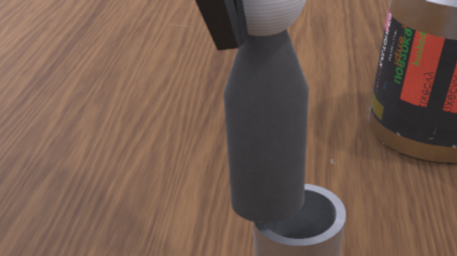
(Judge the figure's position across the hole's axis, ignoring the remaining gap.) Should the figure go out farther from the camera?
No
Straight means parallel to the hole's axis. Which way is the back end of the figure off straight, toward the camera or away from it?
Away from the camera, by 6°.
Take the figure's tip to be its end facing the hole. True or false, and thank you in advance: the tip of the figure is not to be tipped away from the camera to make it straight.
False
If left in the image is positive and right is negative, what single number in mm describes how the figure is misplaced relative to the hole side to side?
+7.8 mm
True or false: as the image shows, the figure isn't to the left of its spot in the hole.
False
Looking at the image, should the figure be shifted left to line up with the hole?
No
